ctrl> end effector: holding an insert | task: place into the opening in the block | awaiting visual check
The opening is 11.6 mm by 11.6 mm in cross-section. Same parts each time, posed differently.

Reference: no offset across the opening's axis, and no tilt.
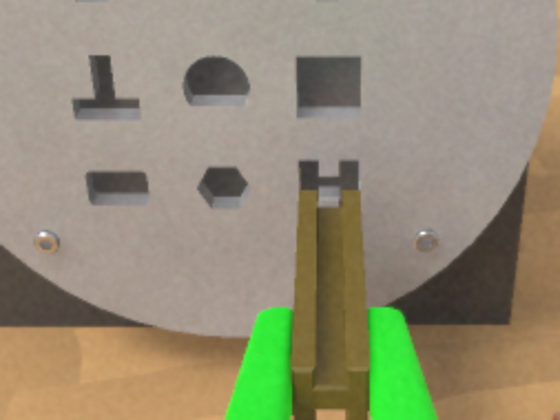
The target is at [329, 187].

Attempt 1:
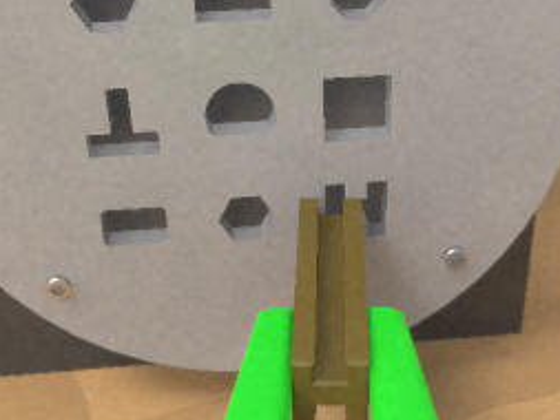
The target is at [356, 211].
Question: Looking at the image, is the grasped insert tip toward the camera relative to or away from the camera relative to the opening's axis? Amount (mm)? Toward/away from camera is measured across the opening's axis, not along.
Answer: 0 mm
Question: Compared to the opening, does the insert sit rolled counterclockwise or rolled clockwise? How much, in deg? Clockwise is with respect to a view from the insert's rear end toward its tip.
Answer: 0°
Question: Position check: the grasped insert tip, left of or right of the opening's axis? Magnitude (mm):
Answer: left, 5 mm
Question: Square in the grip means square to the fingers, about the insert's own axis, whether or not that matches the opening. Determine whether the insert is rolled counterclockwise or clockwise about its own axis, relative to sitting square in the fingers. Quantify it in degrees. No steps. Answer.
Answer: 0°
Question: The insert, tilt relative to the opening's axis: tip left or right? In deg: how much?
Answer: right, 7°
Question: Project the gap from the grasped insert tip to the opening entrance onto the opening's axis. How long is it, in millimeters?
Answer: 1 mm

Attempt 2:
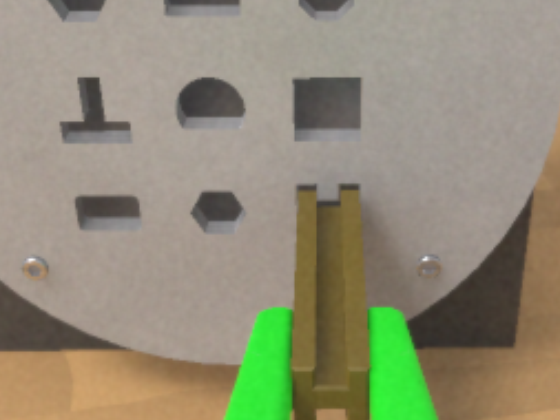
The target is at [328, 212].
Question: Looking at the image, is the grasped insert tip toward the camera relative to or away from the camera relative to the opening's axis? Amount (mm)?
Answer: 0 mm
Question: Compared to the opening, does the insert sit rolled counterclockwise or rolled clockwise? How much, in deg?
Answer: 0°
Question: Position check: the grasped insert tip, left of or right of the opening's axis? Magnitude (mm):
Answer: 0 mm
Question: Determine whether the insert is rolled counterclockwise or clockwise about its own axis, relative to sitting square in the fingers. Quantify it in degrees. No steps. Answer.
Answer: 0°
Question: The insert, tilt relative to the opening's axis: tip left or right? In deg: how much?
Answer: 0°
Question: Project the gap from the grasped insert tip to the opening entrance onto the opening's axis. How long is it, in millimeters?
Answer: 2 mm

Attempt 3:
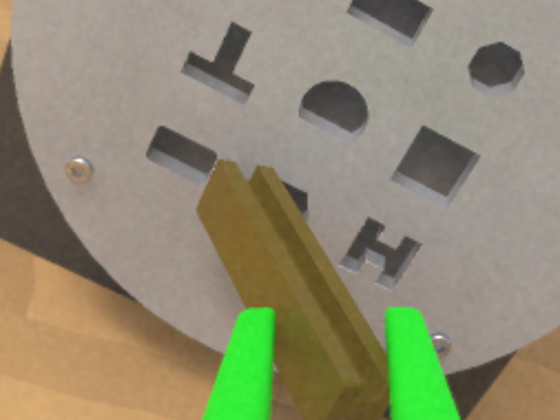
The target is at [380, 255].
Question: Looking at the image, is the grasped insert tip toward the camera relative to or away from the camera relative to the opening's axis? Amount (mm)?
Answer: toward, 9 mm
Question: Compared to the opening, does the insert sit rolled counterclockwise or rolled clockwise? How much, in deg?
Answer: counterclockwise, 2°
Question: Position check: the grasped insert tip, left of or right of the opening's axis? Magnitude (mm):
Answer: left, 29 mm
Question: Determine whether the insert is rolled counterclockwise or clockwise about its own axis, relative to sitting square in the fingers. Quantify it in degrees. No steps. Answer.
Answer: clockwise, 28°
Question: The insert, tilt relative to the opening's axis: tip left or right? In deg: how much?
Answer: left, 31°
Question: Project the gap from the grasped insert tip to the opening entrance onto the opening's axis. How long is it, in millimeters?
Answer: 5 mm

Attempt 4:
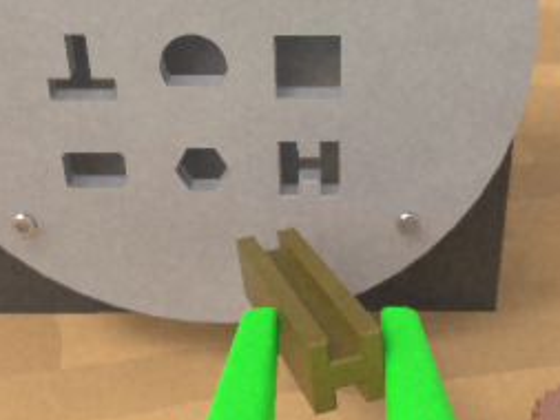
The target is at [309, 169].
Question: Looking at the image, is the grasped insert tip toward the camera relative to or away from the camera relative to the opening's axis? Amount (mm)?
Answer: away, 13 mm
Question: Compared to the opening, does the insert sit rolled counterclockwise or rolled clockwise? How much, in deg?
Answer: counterclockwise, 5°
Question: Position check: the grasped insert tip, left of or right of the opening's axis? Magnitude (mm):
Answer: left, 7 mm
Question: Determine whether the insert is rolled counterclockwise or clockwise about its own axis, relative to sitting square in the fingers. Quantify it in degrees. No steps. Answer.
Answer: counterclockwise, 7°
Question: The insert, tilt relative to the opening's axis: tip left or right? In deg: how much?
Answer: left, 14°
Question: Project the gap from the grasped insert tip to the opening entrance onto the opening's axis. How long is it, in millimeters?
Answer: 14 mm

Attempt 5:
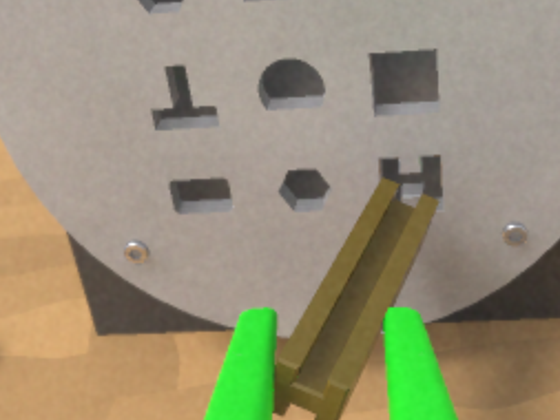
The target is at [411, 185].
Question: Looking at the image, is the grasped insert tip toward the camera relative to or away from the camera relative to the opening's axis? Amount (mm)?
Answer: away, 1 mm
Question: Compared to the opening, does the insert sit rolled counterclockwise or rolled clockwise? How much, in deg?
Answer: clockwise, 21°
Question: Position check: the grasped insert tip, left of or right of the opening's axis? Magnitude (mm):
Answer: left, 1 mm
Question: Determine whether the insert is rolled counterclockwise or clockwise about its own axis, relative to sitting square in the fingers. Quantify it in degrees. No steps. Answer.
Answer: clockwise, 15°
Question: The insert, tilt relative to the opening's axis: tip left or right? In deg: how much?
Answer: right, 13°
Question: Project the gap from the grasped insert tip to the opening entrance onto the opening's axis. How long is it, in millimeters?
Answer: 9 mm

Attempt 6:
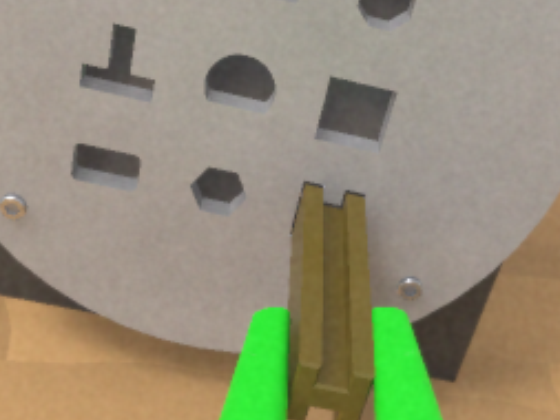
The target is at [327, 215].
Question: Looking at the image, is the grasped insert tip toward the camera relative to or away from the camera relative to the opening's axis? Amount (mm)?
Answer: 0 mm
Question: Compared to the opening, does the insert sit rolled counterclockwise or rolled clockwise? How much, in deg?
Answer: 0°
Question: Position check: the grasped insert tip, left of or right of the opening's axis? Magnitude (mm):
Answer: 0 mm
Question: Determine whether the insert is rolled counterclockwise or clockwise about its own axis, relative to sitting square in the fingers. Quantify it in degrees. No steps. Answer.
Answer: clockwise, 14°
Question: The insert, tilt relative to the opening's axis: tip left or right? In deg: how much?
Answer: 0°
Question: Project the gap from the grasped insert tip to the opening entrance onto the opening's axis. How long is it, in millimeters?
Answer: 0 mm

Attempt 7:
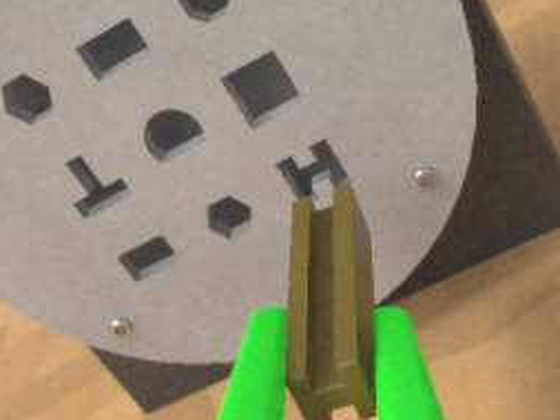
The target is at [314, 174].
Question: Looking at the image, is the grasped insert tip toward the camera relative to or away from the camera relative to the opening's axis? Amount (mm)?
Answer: toward, 2 mm
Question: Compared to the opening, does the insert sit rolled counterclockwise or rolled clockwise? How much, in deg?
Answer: clockwise, 9°
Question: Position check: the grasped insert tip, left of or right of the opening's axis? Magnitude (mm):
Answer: right, 4 mm
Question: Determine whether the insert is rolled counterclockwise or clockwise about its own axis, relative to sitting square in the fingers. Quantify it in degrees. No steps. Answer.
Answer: counterclockwise, 20°
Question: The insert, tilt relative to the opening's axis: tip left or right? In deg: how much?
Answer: left, 1°
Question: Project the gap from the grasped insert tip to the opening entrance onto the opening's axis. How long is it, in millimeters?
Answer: 21 mm
